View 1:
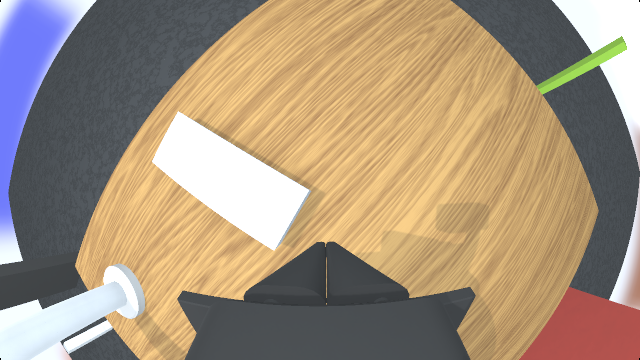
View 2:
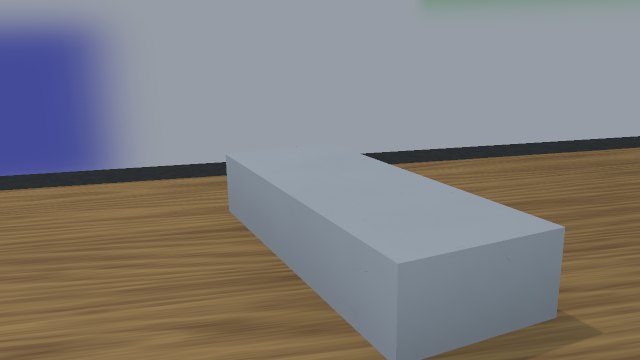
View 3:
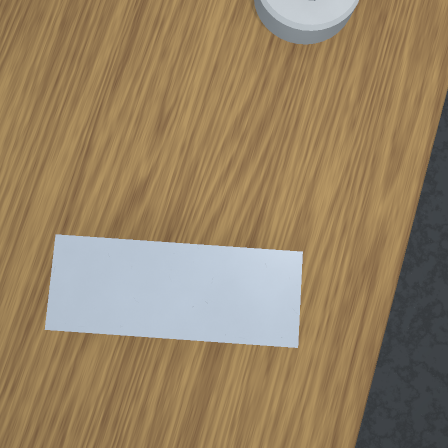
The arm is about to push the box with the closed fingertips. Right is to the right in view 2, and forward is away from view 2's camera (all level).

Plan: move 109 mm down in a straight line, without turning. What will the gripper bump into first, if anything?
Nothing
